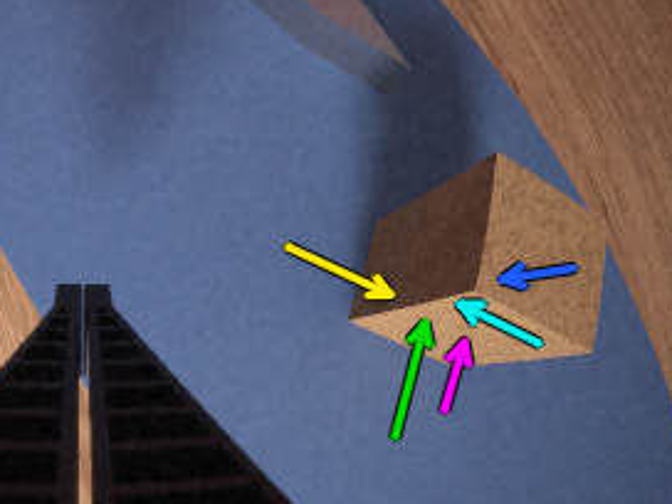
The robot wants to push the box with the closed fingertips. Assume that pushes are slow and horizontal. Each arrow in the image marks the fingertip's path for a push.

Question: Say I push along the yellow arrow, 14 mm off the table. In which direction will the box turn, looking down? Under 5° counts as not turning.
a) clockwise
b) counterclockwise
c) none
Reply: b
